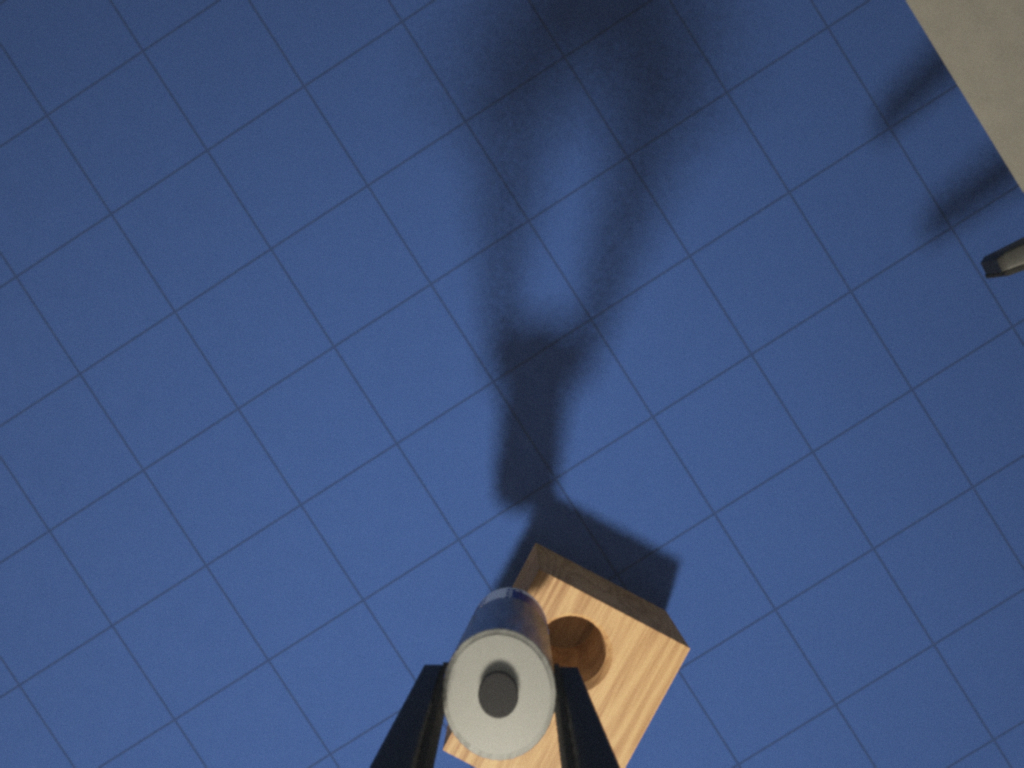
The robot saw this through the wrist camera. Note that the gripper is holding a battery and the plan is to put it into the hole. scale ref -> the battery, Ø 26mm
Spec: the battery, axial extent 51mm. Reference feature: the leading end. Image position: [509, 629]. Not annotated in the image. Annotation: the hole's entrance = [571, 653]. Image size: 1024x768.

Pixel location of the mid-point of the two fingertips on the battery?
[500, 680]
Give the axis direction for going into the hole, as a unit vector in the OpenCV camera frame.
[0.01, -0.02, 1.00]
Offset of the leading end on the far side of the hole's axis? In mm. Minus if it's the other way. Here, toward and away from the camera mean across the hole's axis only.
-20
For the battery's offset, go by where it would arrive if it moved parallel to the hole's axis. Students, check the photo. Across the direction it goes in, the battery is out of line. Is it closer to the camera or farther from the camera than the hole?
Closer
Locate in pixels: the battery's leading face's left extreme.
[471, 632]
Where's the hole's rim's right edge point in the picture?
[607, 650]
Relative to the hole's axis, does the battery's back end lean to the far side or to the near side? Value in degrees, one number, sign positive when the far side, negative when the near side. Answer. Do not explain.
-16.5
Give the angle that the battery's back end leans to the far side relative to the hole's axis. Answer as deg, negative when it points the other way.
-16.5
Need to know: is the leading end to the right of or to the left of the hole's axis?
Left
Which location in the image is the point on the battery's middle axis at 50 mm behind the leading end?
[498, 692]
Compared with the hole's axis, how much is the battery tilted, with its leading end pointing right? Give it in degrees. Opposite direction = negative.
0.4
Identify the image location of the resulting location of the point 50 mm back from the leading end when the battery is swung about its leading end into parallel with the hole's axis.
[506, 762]
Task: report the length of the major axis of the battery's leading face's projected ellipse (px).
86 px
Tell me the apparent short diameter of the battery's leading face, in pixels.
76 px
